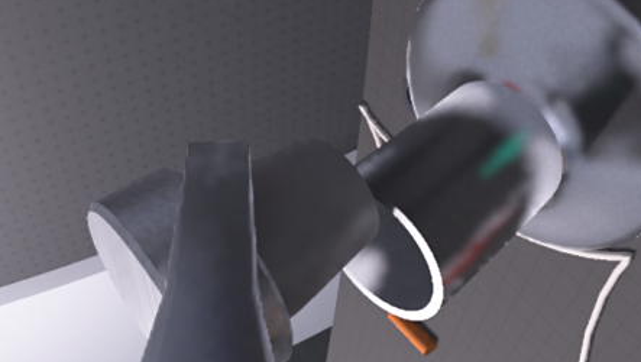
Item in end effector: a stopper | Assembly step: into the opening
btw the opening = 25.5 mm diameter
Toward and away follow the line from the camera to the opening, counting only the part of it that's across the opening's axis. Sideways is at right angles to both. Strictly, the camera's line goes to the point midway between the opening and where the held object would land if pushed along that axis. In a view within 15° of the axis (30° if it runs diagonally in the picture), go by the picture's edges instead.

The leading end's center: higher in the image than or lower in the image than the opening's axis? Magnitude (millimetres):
12.3 mm higher

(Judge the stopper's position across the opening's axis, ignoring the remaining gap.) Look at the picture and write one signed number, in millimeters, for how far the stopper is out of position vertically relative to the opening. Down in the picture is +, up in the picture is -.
-12.3 mm

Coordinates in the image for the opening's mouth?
(375, 252)

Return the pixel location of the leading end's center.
(334, 191)

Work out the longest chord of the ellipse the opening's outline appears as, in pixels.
149

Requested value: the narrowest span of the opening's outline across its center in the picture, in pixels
72

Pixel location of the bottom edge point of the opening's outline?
(420, 310)

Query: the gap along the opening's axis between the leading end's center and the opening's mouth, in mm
1.3

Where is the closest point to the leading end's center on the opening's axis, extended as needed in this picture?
(370, 256)

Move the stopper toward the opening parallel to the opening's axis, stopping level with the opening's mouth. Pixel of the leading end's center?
(339, 187)

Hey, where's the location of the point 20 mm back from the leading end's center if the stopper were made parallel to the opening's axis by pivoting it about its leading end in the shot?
(235, 257)

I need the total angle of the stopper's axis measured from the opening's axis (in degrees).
0
